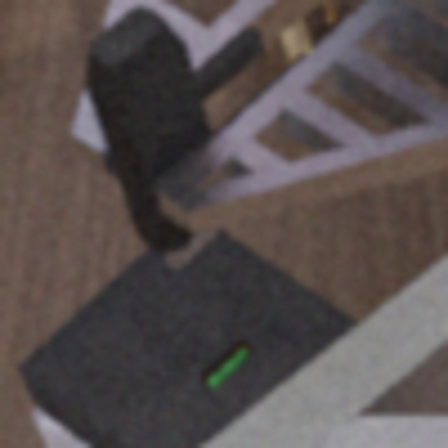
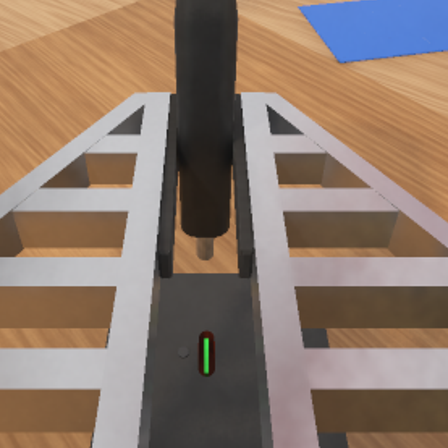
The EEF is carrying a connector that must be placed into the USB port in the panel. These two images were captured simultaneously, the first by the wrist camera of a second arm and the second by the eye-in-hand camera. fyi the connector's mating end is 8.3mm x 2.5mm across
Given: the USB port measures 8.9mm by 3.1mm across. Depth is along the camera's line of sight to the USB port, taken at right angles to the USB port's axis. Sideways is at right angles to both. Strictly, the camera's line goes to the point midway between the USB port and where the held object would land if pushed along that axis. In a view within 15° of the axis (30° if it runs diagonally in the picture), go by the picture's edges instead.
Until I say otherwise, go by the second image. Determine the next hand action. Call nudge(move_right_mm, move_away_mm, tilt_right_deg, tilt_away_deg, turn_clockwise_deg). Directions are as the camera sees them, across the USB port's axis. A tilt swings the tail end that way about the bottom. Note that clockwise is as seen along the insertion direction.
nudge(0.2, 0.0, 0, -1, 0)
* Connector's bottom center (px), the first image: (193,245)
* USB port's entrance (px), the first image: (226,364)
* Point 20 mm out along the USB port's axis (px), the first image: (205,292)
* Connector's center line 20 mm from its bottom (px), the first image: (166,159)
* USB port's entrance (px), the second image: (206,353)
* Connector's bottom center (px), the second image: (205,239)
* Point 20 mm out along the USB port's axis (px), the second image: (206,287)
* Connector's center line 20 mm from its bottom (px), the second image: (205,137)
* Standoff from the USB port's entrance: 31.9 mm
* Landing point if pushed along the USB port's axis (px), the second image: (205,352)
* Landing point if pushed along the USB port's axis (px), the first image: (227,365)
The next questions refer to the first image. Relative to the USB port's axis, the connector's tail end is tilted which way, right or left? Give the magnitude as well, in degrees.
1° left
